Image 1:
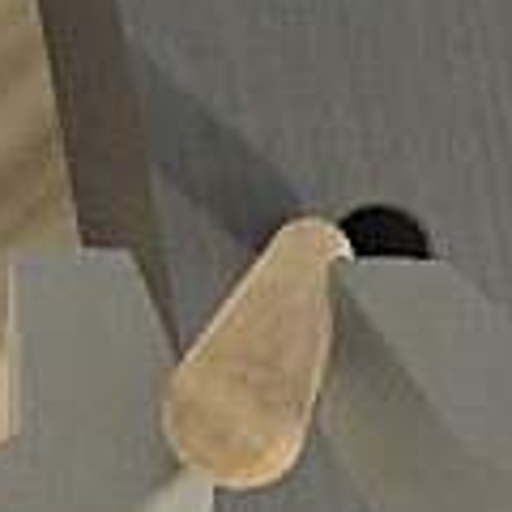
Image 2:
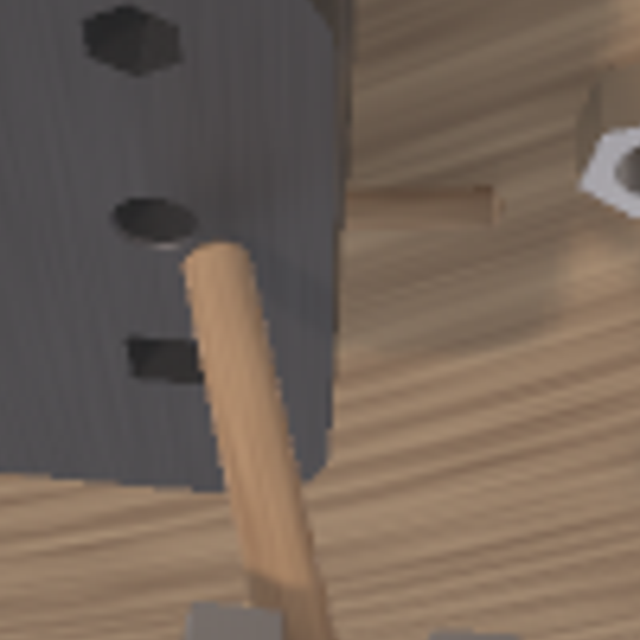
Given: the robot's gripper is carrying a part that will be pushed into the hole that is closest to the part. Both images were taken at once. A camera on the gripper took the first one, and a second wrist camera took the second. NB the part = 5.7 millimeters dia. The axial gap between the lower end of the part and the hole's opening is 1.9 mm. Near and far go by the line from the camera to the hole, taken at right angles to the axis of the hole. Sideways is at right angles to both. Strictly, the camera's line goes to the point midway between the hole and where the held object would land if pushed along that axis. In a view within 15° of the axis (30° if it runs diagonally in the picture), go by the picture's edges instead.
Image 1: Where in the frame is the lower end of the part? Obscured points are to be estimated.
[312, 256]

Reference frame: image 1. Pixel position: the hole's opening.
[380, 255]

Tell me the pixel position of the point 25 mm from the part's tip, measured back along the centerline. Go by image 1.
[292, 296]

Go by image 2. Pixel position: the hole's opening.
[155, 224]

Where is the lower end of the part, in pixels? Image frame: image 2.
[214, 252]

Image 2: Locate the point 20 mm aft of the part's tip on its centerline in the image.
[259, 463]

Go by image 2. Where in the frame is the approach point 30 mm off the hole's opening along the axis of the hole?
[106, 544]

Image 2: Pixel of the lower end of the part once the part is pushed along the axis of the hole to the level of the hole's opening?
[216, 234]

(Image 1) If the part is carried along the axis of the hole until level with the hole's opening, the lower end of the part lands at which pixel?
[305, 254]

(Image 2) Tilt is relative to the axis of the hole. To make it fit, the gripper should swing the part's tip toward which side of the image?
Right
